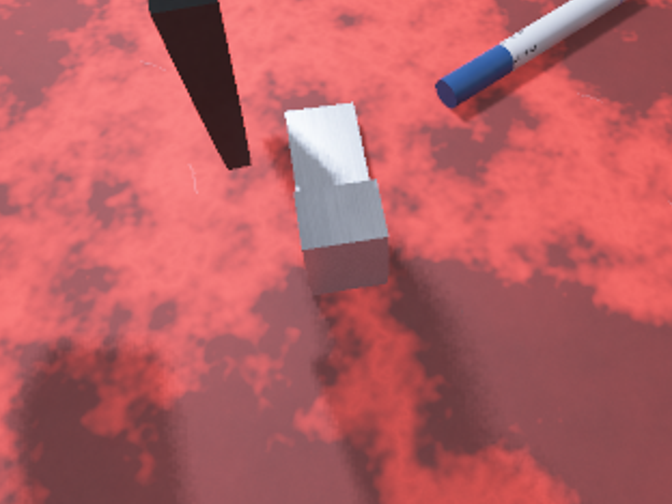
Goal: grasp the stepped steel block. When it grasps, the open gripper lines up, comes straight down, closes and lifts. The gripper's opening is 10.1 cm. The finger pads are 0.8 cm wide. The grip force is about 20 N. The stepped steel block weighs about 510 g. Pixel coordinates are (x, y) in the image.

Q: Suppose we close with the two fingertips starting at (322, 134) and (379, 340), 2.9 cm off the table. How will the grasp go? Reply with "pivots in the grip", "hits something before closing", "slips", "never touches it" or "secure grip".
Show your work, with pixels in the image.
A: Way in: clear.
The fingers overlap it by 1.2 cm from their tips.
Width at the pads: 2.7 cm
Once gripped, the pads press on it about 5° from head-on.
Weight: about 510 g
Center of mass: (337, 208), 2.0 cm horizontally from the middle of where it's gripped
The pads can hold that.
Answer: secure grip
